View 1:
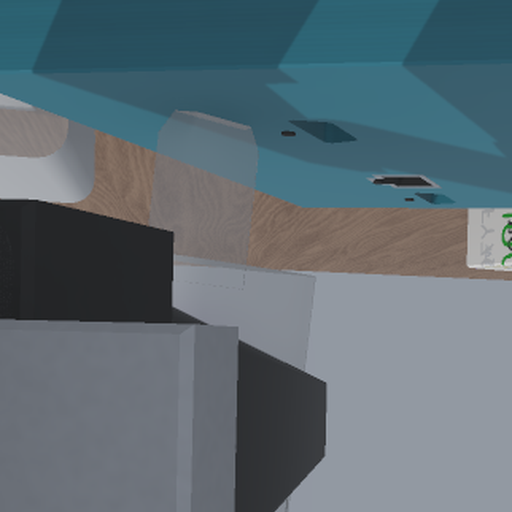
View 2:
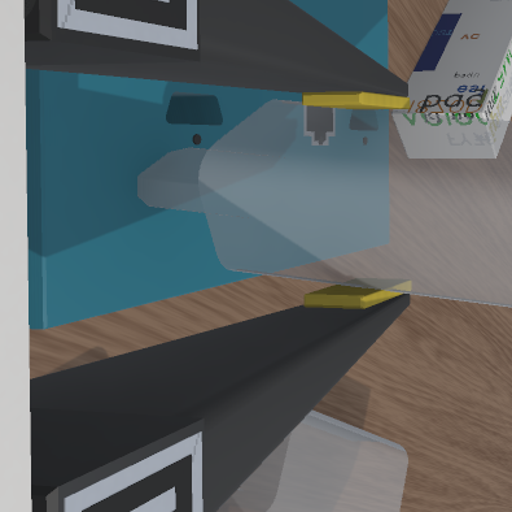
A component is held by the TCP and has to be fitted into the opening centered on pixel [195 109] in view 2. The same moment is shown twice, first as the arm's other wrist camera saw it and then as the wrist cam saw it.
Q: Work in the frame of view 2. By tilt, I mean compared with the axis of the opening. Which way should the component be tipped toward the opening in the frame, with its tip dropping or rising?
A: dropping
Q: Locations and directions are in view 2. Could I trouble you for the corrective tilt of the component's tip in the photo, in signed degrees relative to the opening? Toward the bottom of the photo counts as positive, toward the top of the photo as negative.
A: +5°
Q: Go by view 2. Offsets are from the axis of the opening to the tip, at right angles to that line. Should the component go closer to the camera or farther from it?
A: Farther
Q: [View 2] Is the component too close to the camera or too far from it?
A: Too close
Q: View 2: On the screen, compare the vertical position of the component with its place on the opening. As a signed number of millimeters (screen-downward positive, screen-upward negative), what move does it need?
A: -11.4 mm
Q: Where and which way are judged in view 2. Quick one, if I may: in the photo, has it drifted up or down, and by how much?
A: Down, 11.4 mm
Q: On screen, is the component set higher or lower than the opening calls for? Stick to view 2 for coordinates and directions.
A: lower
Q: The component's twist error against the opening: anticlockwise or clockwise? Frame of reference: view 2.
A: The twist error is anticlockwise.
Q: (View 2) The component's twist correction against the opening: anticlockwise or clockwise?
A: The twist correction is clockwise.
